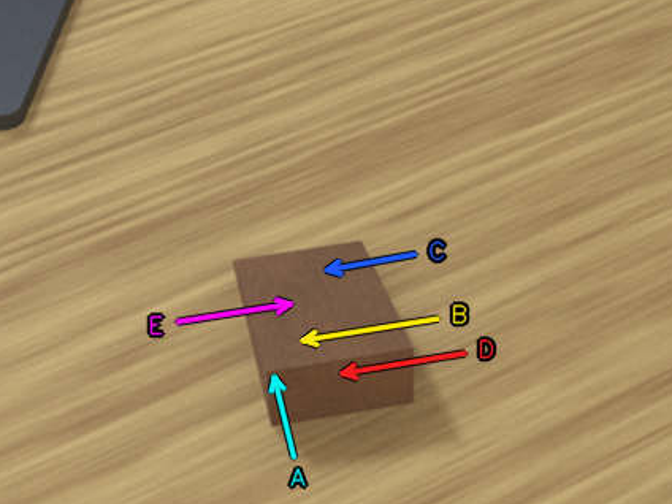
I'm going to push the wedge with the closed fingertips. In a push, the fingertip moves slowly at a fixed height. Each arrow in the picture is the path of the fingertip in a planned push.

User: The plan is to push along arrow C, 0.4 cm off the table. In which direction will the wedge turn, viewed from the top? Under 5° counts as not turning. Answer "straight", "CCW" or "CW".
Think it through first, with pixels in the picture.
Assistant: The push goes from [415, 254] to [327, 270].
In the picture, it goes mostly left.
The center of mass is at [324, 334]. Projected to the push's height, it's at [324, 344].
The push's line passes above the center of mass.
Pushing left, above the center of mass, turns it counterclockwise.
Answer: CCW
